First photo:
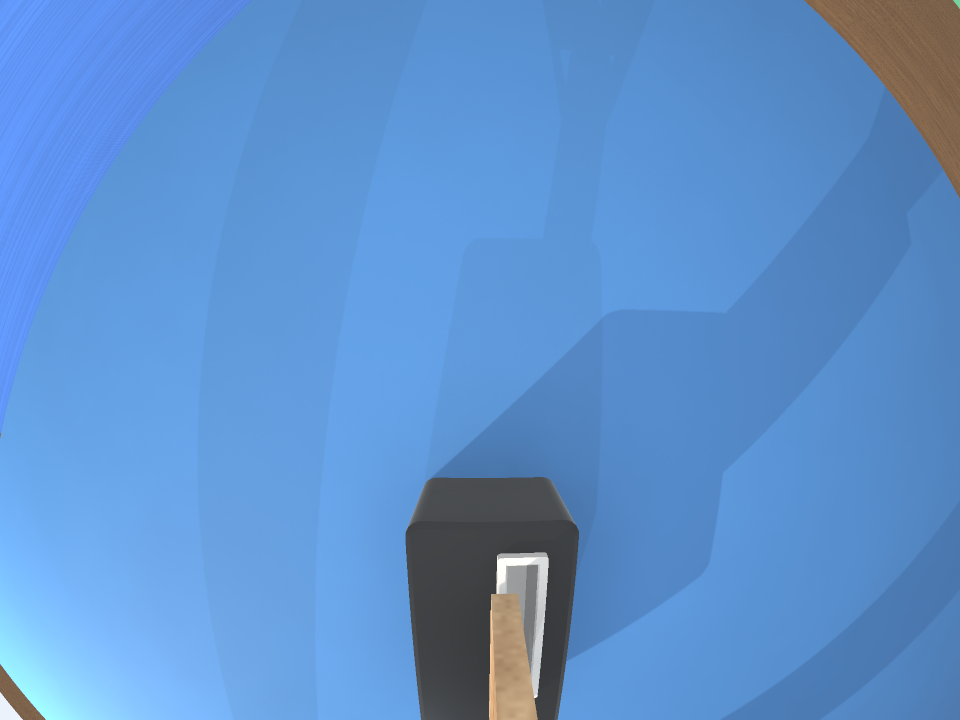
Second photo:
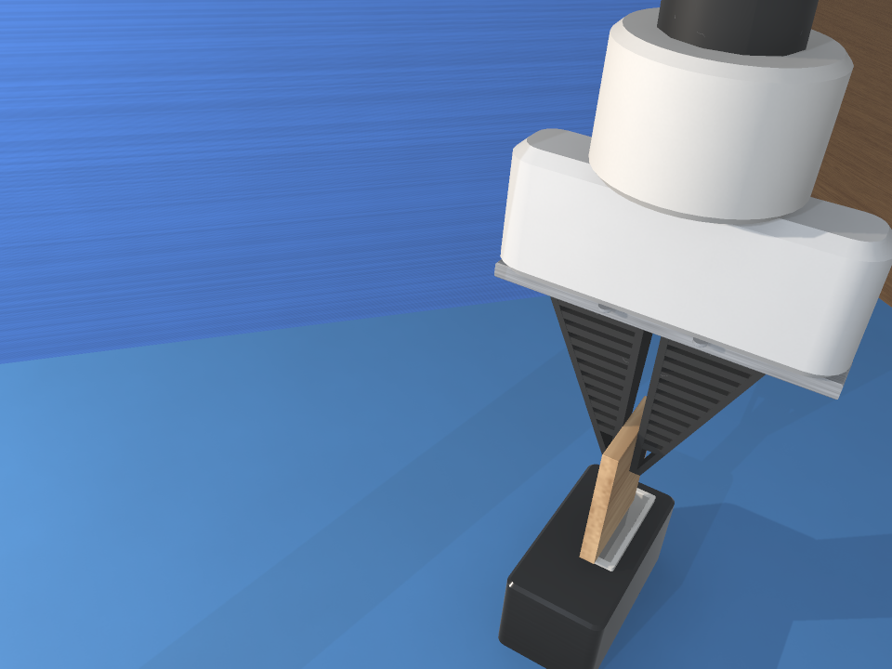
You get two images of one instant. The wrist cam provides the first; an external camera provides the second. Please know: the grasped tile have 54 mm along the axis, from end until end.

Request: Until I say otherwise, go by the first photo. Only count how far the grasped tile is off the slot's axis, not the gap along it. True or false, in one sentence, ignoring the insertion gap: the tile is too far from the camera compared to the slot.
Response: True, it is too far from the camera.
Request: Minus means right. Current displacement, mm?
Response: 4.9 mm
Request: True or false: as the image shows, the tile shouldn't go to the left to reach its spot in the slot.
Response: True
